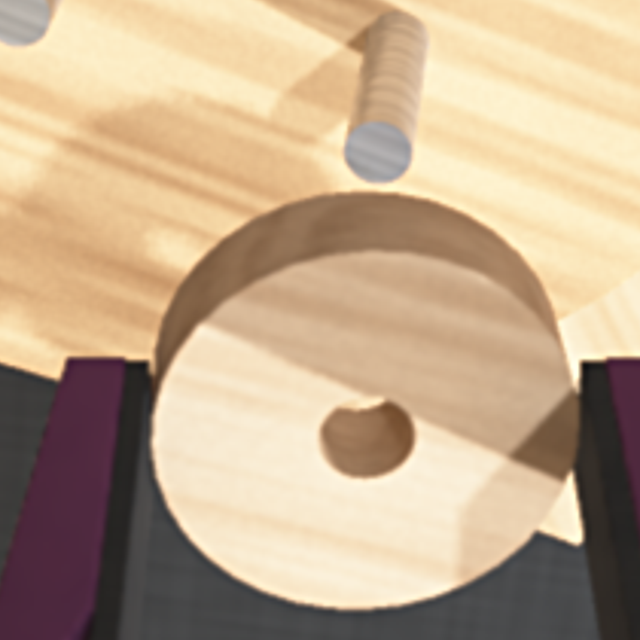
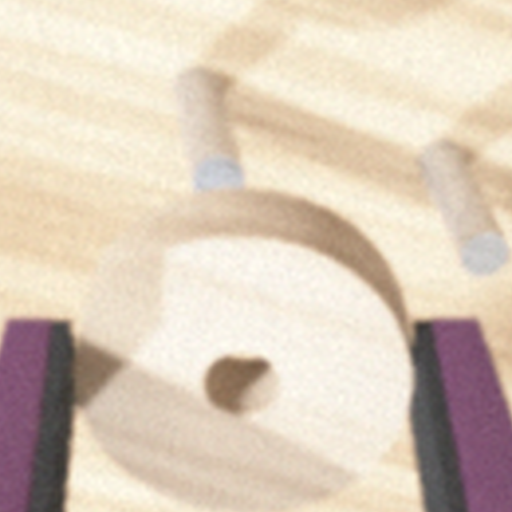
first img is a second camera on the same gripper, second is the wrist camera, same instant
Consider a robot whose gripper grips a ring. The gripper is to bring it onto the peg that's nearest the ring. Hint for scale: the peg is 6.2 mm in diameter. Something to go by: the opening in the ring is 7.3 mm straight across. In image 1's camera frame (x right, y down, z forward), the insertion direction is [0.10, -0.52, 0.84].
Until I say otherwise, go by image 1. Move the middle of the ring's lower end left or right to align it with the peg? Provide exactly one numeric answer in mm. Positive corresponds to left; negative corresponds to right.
1
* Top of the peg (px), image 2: (218, 180)
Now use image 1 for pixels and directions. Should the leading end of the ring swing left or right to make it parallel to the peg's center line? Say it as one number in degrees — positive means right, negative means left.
9.2
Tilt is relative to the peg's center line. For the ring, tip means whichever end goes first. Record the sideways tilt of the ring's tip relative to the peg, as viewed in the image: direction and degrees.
Left, 9.2°
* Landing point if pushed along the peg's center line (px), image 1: (390, 172)
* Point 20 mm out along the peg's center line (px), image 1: (358, 264)
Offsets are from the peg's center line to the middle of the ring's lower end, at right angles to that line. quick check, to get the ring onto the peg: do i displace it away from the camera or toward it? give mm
toward the camera, 2 mm
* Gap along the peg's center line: 33 mm
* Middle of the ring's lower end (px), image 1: (357, 369)
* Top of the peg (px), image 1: (378, 153)
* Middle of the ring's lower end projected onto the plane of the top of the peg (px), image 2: (209, 166)
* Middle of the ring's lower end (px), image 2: (245, 327)
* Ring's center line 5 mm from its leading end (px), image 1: (362, 405)
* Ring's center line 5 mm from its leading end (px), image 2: (243, 356)
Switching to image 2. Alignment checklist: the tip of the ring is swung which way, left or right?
right
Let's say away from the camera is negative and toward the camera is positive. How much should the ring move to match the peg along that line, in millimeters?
-2 mm
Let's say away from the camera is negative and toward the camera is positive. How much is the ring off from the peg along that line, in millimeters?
+2 mm
